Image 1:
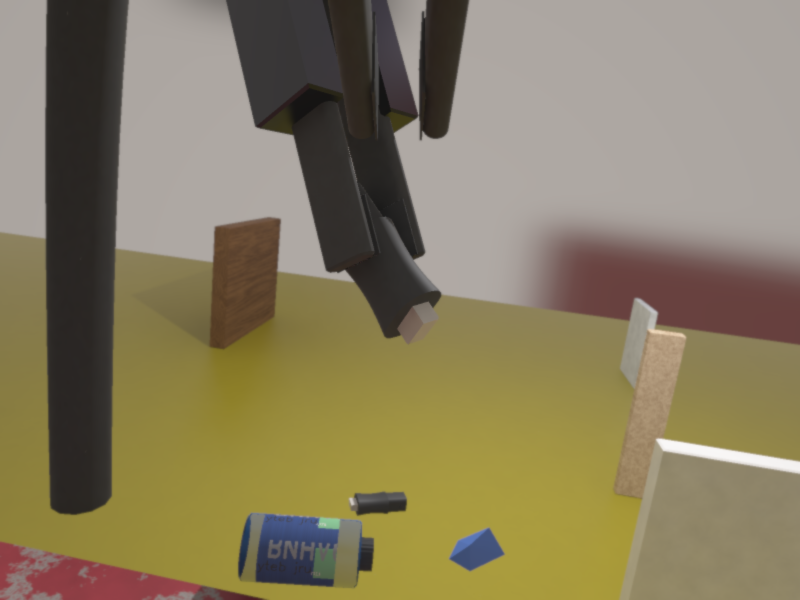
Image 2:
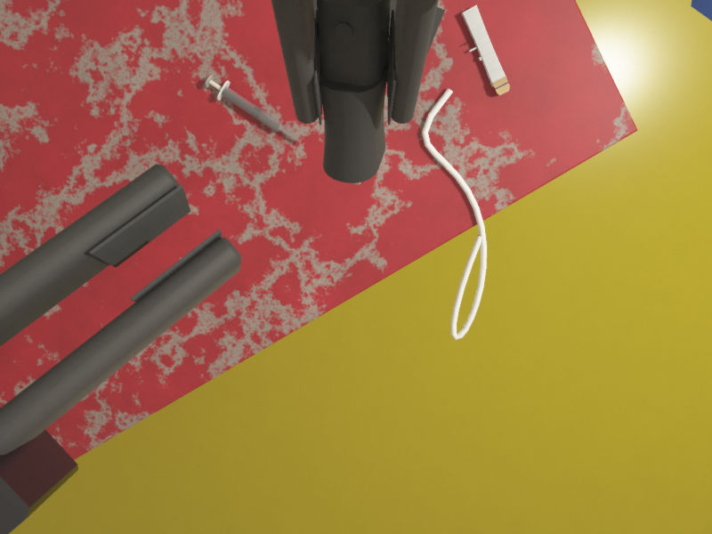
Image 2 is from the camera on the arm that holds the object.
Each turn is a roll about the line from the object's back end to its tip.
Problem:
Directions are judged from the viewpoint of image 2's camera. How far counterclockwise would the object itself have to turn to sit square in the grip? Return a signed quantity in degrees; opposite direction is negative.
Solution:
+15
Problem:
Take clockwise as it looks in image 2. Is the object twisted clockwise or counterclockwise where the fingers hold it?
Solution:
clockwise
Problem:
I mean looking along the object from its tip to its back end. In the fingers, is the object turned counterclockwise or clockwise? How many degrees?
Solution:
counterclockwise, 15°
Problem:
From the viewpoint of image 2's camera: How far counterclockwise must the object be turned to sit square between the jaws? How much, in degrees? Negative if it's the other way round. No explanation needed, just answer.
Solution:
+15
